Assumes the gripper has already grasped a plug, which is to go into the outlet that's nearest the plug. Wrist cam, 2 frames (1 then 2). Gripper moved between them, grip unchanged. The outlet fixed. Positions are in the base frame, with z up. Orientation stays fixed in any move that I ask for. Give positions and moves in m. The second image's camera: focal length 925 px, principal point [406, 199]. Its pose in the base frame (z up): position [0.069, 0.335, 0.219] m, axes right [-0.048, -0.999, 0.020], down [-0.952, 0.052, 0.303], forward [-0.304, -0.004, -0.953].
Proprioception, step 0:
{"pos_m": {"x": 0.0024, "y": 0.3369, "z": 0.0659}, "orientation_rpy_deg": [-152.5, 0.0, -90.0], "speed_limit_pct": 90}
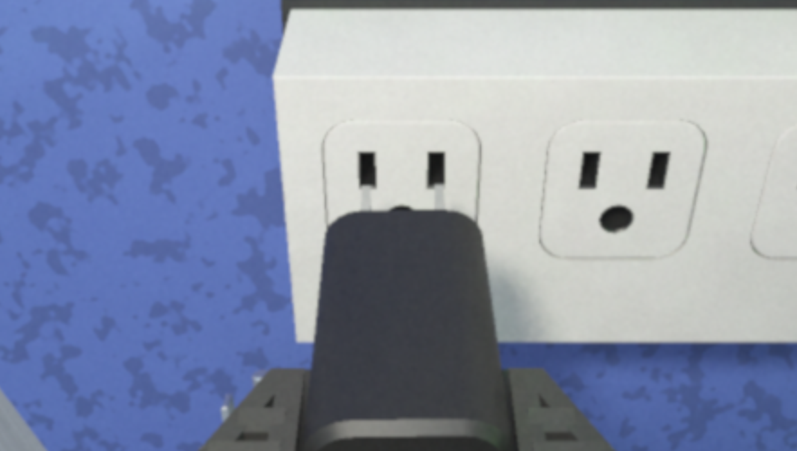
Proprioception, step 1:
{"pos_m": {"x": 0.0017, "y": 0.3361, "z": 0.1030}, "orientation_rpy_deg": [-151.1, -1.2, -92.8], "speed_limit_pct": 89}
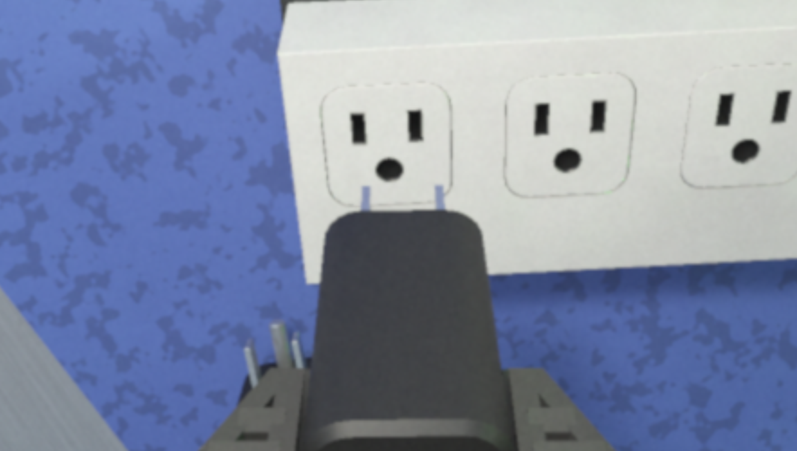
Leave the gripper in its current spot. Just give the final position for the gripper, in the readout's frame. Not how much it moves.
{"x": 0.0017, "y": 0.3361, "z": 0.1030}
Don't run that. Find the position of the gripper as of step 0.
{"x": 0.0024, "y": 0.3369, "z": 0.0659}
